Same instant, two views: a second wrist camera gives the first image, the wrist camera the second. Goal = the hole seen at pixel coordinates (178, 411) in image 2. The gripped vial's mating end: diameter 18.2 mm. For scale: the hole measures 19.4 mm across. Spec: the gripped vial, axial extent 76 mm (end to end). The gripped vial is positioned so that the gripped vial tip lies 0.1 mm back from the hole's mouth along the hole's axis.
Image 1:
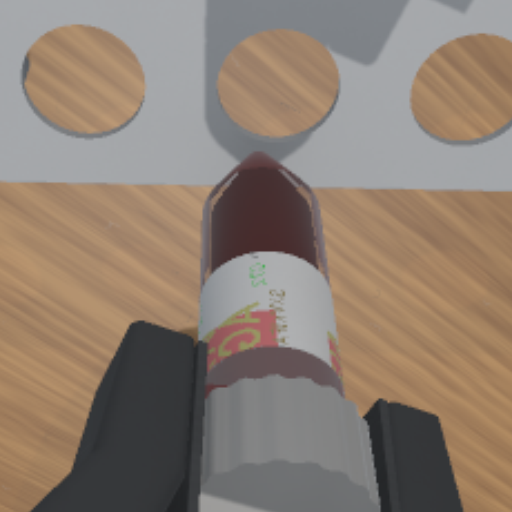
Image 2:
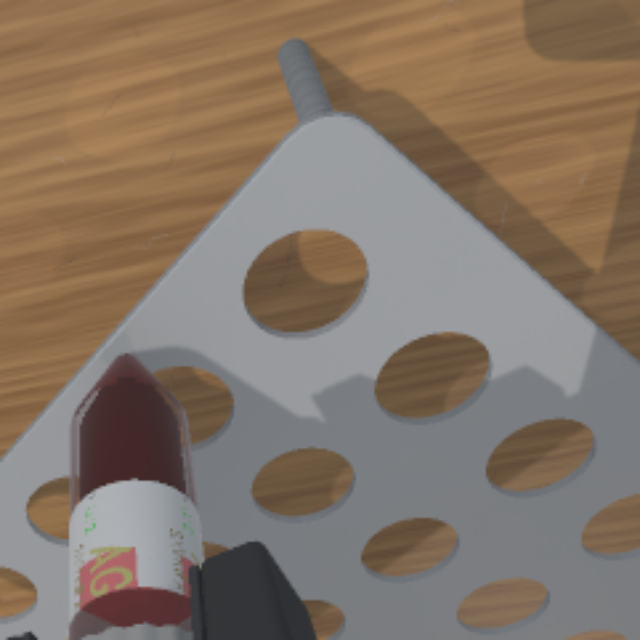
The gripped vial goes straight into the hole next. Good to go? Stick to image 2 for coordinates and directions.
Not yet. Move the gripped vial 8.2 mm right and 11.0 mm away from the camera. Then push it straight in.
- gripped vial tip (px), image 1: [258, 163]
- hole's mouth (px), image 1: [278, 88]
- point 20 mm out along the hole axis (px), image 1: [284, 153]
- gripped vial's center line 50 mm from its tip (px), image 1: [268, 366]
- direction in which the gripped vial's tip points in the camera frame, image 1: [-0.01, -0.65, 0.76]
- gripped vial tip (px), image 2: [126, 365]
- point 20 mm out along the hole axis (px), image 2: [186, 491]
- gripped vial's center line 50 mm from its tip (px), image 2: [138, 595]
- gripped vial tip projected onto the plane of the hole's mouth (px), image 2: [126, 364]
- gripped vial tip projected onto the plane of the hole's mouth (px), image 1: [258, 162]
